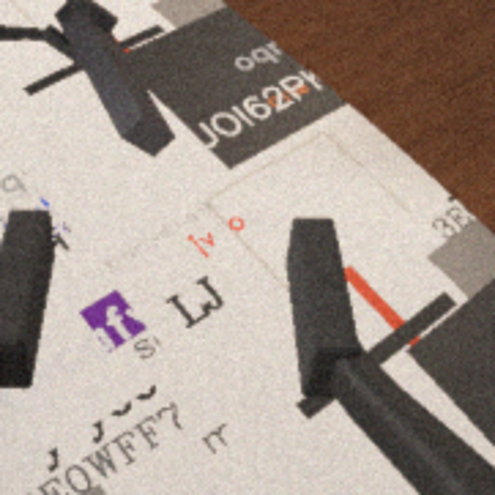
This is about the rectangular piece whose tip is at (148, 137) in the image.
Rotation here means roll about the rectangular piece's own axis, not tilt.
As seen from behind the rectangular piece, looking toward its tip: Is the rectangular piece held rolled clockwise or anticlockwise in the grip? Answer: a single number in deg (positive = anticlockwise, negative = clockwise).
10

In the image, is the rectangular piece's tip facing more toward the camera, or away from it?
toward
